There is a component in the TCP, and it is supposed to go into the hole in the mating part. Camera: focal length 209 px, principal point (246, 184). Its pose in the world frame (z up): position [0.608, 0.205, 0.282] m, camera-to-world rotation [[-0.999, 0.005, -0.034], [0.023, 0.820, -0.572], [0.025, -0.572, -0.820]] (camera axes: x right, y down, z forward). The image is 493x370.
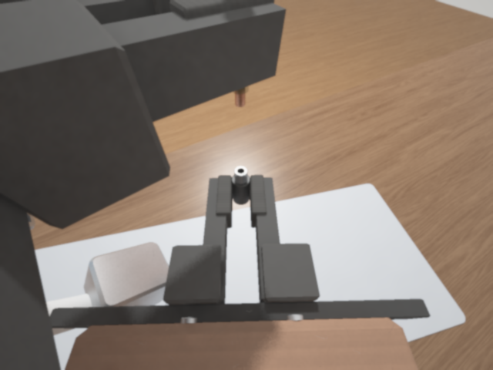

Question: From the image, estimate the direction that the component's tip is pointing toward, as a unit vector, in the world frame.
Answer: [-0.01, 0.04, -1.00]

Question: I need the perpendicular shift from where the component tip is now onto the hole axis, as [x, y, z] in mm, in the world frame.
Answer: [0.0, 0.0, 0.0]

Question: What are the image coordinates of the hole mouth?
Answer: (240, 170)

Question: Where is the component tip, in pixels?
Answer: (240, 104)

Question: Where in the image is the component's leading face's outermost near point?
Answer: (240, 107)

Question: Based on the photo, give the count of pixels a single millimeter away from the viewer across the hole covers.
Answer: 1.6

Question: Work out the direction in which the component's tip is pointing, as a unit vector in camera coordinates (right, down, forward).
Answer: [-0.01, 0.61, 0.79]

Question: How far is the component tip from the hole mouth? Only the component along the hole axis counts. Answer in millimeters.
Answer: 35.1 mm

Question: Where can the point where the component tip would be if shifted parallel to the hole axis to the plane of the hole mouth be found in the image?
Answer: (240, 170)
